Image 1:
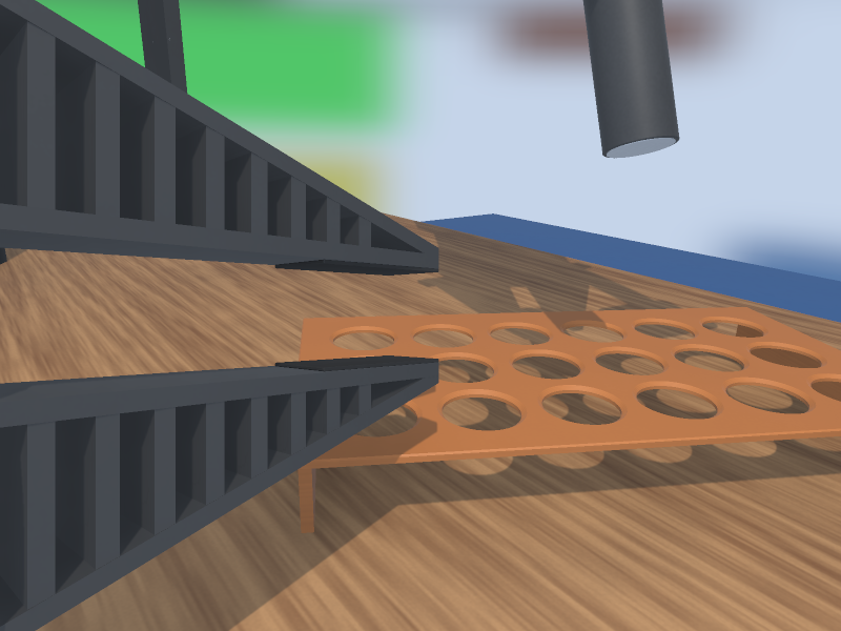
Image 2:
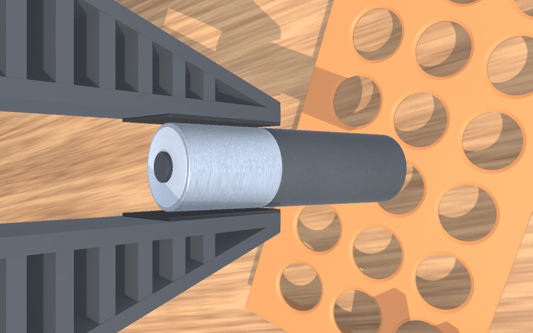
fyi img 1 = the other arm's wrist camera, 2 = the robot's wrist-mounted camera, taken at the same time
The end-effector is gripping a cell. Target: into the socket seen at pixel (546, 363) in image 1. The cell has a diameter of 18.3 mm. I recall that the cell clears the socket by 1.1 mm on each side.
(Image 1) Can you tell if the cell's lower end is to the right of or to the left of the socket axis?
Right
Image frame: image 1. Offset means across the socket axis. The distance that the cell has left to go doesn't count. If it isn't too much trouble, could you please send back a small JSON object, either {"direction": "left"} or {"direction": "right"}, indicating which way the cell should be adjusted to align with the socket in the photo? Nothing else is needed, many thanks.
{"direction": "left"}
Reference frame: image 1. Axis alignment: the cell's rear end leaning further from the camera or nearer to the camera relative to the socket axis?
Further
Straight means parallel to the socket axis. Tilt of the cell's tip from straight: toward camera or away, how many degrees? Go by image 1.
Toward, 15°
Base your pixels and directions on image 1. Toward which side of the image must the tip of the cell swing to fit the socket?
Left
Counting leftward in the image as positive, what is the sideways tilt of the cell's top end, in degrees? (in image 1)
13°
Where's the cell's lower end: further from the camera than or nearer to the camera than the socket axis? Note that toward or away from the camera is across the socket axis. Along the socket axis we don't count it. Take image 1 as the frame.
Nearer
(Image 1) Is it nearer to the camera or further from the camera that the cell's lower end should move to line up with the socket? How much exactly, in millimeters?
8.5 mm further
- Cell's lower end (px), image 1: (640,148)
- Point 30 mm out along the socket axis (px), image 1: (555,267)
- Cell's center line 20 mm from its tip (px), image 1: (630,69)
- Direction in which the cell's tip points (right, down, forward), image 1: [0.13, 0.99, 0.01]
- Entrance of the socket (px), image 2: (396,187)
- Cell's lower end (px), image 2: (380,168)
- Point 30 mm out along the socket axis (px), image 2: (365,190)
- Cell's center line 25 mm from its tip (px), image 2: (312,167)
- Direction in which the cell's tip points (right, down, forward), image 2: [0.80, 0.00, 0.60]
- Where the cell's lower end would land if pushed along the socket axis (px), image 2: (446,168)
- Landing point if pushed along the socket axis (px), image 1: (609,382)
